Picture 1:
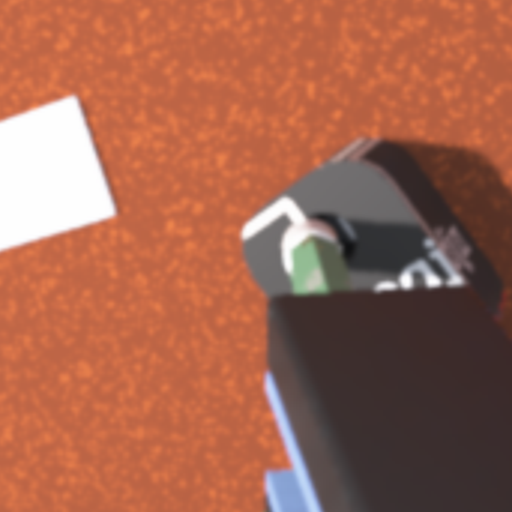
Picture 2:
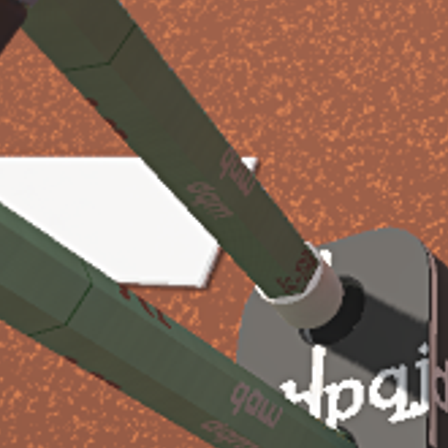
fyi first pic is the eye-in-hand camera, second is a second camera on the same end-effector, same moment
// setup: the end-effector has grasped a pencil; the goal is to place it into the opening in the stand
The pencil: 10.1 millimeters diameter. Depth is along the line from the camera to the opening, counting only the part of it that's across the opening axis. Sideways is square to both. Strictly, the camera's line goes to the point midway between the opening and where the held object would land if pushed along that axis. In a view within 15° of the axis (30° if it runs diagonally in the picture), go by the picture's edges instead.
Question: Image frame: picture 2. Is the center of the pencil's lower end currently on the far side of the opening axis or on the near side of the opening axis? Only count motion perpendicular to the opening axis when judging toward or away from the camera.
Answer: Far side
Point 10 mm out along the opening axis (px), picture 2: (296, 282)
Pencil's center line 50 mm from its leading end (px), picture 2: (194, 158)
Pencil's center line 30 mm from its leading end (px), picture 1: (319, 280)
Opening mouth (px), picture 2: (331, 310)
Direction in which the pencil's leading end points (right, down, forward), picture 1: [0.12, -0.21, 0.97]
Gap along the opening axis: 2.2 mm
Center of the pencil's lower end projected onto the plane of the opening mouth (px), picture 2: (320, 305)
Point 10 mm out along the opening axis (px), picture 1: (313, 254)
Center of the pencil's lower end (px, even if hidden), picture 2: (312, 299)
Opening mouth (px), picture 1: (325, 242)
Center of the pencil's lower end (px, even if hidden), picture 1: (310, 244)
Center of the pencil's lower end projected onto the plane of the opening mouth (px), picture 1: (312, 242)
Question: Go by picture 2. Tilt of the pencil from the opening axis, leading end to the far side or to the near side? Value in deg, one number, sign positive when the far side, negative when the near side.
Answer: 16
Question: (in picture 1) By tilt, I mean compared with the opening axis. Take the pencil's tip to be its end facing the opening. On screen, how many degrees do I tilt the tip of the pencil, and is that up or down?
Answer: 3°, up
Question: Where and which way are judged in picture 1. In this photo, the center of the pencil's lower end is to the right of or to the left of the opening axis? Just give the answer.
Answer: Left
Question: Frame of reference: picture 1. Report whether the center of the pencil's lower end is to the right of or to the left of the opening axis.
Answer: Left
